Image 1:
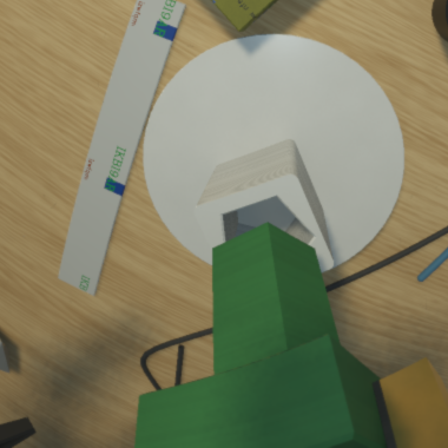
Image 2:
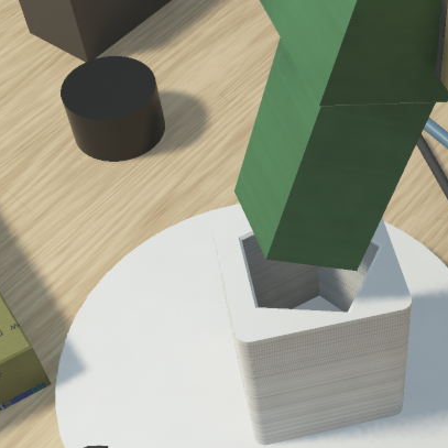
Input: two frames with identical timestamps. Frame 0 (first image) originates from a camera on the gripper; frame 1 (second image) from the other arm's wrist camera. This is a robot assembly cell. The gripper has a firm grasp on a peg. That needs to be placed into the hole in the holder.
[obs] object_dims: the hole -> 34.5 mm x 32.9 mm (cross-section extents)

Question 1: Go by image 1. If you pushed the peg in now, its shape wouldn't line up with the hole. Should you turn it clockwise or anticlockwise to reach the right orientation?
Turn it clockwise.

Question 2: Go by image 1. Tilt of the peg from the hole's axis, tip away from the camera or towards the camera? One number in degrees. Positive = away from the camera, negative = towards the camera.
-16

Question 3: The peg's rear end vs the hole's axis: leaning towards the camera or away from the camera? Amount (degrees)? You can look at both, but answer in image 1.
Away, 16°

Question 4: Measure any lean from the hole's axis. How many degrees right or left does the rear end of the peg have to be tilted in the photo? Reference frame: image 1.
9° left.

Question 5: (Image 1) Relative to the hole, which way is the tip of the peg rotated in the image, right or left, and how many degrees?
Left, 9 degrees
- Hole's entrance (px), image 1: (264, 240)
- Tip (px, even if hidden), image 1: (262, 258)
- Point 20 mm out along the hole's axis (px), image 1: (261, 266)
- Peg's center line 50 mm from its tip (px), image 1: (279, 384)
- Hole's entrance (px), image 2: (308, 259)
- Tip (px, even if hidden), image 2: (306, 221)
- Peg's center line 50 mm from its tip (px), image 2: (374, 46)
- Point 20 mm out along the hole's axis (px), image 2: (305, 205)
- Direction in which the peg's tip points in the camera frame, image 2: [-0.31, 0.63, 0.71]
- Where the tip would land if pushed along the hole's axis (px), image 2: (308, 259)
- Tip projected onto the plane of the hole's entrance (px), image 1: (264, 240)
